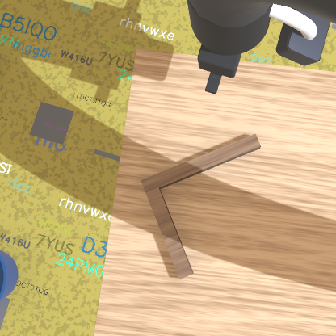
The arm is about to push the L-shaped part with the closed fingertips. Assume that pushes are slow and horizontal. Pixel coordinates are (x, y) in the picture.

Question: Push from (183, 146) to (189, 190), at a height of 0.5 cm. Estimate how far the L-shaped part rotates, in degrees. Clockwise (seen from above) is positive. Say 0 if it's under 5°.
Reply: 0

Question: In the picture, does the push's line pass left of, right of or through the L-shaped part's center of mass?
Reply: Through it
